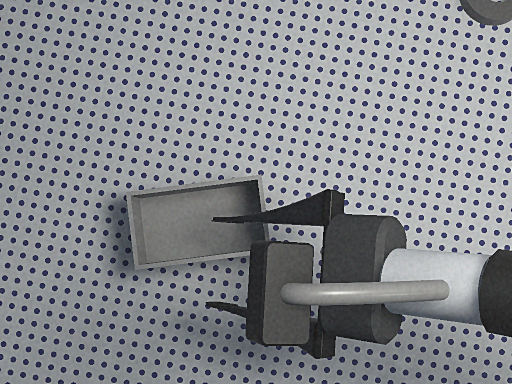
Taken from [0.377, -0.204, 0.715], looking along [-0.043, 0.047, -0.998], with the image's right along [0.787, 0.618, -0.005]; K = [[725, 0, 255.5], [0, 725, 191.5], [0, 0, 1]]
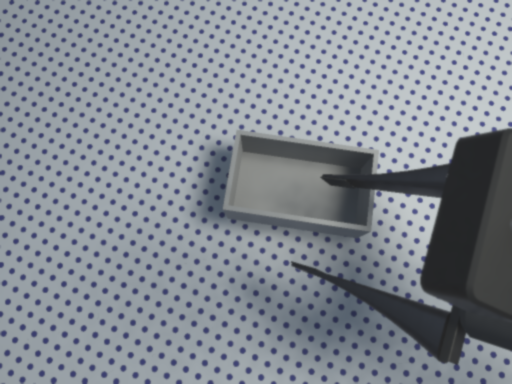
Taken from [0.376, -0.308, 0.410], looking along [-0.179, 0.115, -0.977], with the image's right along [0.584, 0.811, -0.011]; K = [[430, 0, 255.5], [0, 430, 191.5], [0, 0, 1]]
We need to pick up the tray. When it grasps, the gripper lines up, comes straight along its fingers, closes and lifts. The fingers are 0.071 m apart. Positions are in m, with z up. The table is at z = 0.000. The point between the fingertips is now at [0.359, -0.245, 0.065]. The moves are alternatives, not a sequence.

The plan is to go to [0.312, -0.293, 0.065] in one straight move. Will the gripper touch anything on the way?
No.

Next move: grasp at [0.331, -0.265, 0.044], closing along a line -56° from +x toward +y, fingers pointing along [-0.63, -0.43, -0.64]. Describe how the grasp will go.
It's held firmly, and lifts cleanly.

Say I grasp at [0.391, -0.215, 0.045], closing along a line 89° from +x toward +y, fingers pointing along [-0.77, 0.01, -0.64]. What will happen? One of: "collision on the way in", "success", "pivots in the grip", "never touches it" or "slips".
slips
